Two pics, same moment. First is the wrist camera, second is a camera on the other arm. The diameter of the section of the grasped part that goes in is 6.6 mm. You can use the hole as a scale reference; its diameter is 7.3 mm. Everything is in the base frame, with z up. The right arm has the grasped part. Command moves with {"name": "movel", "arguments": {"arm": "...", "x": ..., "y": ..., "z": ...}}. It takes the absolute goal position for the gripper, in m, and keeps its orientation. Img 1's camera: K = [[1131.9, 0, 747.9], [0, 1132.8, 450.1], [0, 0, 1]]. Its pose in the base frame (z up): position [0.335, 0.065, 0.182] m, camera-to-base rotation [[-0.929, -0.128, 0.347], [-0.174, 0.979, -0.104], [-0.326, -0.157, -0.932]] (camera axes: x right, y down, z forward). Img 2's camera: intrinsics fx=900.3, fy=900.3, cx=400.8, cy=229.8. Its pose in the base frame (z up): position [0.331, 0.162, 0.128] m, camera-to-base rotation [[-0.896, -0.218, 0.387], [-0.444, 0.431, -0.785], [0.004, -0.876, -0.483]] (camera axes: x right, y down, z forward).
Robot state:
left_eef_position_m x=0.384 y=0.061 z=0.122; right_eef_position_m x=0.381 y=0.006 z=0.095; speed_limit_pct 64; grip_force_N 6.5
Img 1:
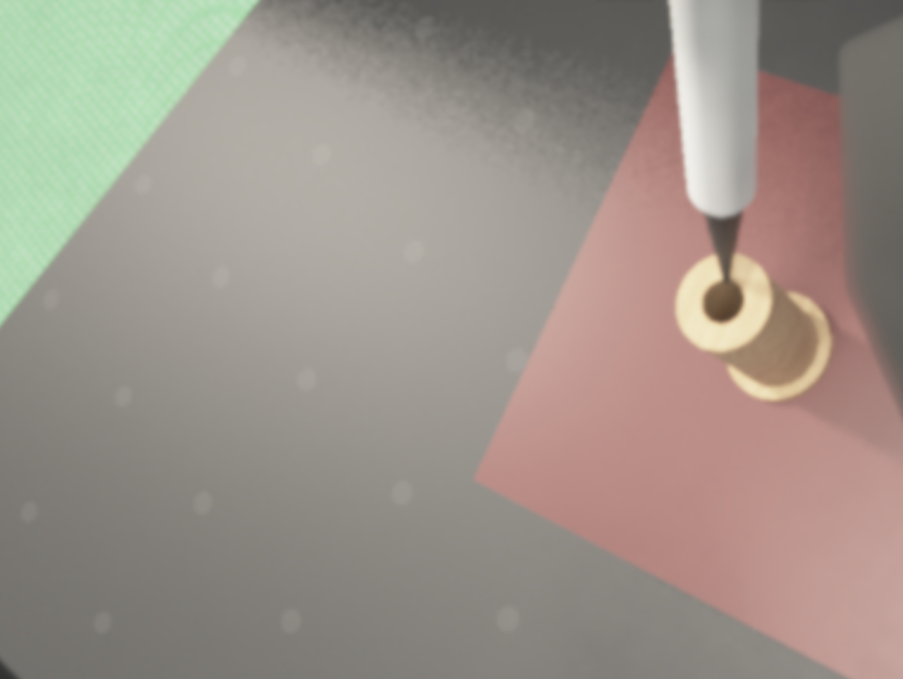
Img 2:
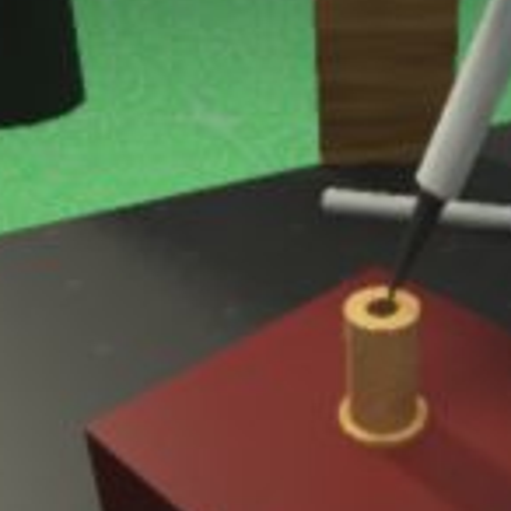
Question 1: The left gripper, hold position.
{"name": "movel", "arguments": {"arm": "left", "x": 0.384, "y": 0.061, "z": 0.122}}

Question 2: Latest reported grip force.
6.5 N
